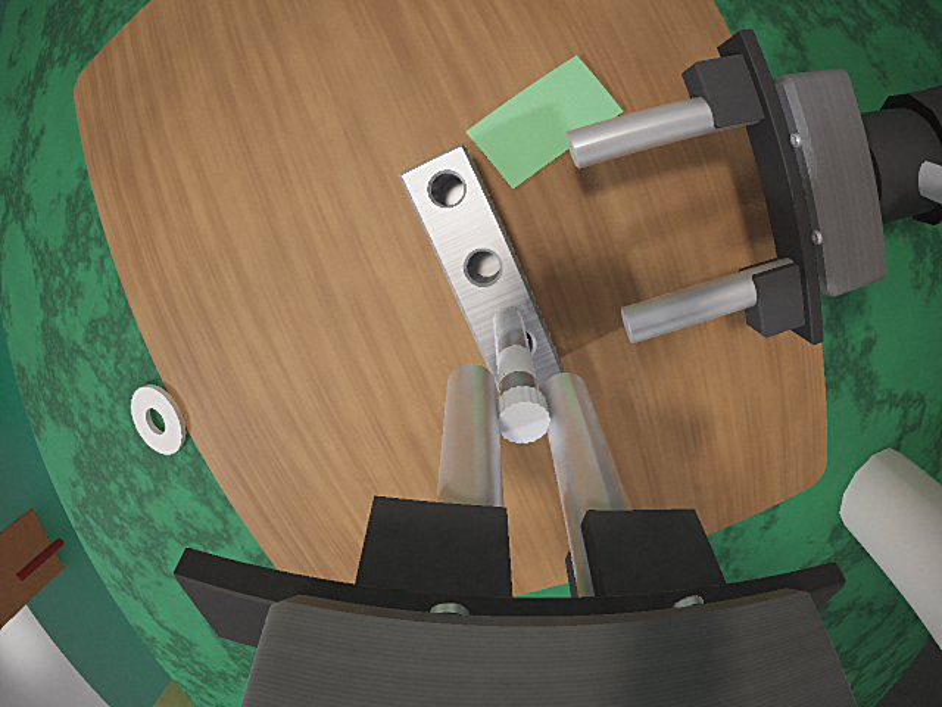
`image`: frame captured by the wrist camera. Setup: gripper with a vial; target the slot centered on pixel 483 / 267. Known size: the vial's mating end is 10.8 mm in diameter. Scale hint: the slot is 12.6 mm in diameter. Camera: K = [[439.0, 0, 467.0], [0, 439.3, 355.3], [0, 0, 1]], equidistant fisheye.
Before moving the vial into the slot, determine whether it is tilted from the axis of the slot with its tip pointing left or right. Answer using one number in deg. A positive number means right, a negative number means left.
-5

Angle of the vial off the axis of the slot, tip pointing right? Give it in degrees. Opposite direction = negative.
-5

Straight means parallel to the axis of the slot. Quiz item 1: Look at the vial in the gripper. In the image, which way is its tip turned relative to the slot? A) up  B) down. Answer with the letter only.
A

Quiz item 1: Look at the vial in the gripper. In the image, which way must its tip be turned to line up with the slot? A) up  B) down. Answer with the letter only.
B

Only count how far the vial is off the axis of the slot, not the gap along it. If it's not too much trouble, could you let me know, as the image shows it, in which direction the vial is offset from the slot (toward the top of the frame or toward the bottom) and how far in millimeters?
Toward the bottom of the frame, 18.1 mm
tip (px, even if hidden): (507, 319)
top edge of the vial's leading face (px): (508, 307)
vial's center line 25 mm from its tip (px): (513, 352)
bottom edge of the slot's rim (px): (482, 284)
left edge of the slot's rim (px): (466, 267)
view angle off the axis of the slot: 6°
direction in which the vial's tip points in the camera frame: [0.01, -0.50, 0.87]
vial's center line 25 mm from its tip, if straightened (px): (507, 335)
